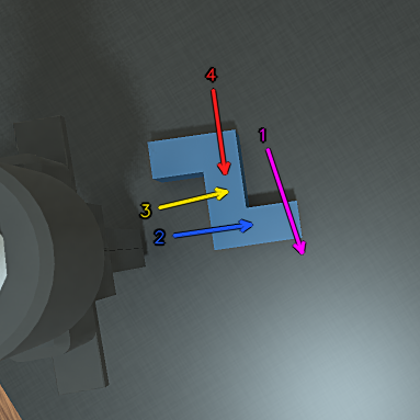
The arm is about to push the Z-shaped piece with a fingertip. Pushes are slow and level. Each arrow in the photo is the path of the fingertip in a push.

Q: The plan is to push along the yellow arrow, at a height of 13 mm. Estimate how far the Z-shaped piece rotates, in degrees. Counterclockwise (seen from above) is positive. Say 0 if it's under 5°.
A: 0
